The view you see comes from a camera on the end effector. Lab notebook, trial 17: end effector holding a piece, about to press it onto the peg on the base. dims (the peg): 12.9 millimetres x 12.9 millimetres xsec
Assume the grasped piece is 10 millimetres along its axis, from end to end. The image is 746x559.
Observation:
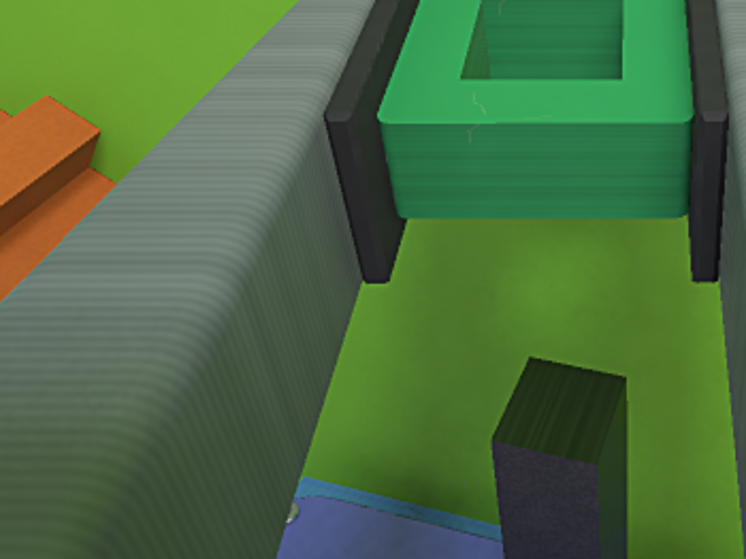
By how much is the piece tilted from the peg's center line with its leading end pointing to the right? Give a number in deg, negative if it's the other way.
1

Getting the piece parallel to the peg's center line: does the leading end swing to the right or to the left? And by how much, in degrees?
1° left

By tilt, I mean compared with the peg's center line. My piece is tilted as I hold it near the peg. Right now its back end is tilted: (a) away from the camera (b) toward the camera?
b

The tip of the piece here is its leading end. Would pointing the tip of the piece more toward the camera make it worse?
No

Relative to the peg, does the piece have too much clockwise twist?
No.

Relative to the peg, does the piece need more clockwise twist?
Yes.

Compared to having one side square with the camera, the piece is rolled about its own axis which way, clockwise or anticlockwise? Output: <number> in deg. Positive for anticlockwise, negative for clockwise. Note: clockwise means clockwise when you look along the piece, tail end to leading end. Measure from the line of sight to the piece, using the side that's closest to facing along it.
-7

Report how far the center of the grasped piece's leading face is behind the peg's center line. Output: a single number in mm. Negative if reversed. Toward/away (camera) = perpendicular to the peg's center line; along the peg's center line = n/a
-4

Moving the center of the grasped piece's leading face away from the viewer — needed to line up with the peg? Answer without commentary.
yes

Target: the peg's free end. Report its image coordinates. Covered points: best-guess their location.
(561, 407)

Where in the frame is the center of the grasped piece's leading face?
(553, 128)

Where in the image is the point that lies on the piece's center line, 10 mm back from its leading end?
(547, 39)

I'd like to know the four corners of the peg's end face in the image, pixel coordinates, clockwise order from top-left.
(529, 356), (627, 376), (597, 465), (490, 440)

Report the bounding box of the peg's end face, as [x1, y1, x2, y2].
[490, 356, 627, 465]

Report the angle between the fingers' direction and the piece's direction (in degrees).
90

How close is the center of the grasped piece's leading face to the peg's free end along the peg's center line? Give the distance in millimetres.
43 mm

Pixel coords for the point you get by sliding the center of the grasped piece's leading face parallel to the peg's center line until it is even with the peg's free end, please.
(568, 432)

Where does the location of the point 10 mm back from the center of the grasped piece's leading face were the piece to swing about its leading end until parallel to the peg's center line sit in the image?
(548, 34)

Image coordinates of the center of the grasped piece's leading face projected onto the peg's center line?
(544, 107)
